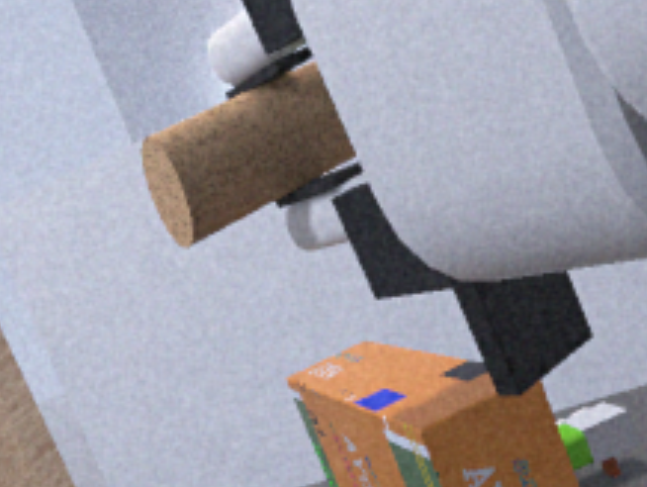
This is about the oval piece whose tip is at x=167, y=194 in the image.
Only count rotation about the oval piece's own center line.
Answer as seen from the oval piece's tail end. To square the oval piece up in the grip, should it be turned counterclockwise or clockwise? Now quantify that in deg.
clockwise, 16.6 degrees

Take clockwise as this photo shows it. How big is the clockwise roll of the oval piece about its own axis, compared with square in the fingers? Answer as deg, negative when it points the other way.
16.6

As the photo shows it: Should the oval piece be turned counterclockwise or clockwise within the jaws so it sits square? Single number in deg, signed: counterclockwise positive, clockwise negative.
16.6
